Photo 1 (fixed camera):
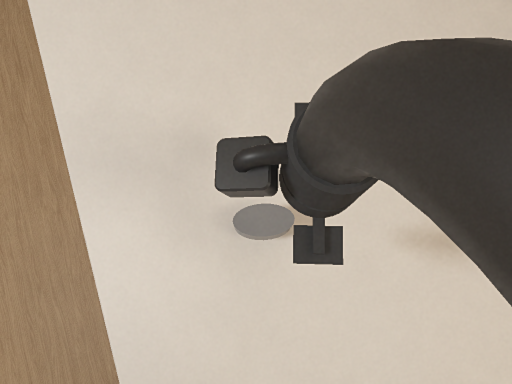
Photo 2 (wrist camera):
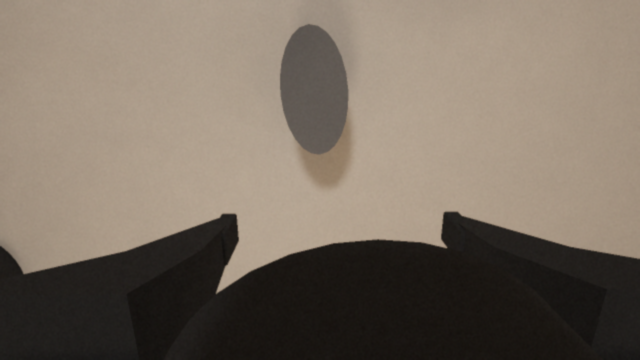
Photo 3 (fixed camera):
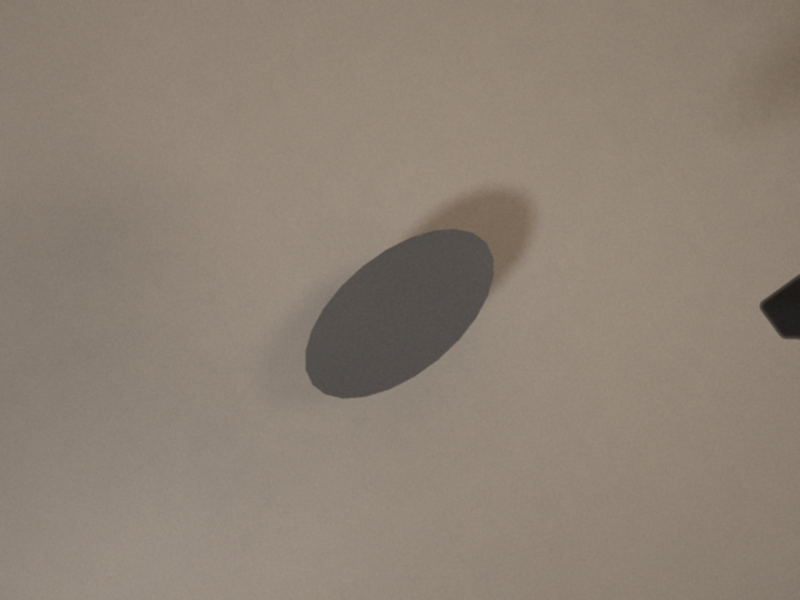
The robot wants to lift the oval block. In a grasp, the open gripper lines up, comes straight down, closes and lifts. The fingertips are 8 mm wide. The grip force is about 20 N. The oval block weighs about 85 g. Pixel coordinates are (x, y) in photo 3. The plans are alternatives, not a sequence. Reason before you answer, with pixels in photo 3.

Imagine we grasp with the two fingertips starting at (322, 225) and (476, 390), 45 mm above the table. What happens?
Way in: clear.
Between the pads: nothing. They close 3 mm short of it.
Answer: The fingers miss it, and close on air.

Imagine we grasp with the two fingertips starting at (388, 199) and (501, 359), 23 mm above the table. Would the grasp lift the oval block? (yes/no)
Way in: clear.
The fingers overlap it by 19 mm from their tips.
Width at the pads: 35 mm
Once gripped, the pads press on it about 15° from head-on.
Weight: about 85 g
Center of mass: (399, 314), 21 mm horizontally from the middle of where it's gripped
The pads can hold that.
Answer: yes

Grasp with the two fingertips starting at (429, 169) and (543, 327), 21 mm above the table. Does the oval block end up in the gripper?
Way in: clear.
The fingers overlap it by 20 mm from their tips.
They only catch its edge, so the first finger pushes it aside.
Answer: No.
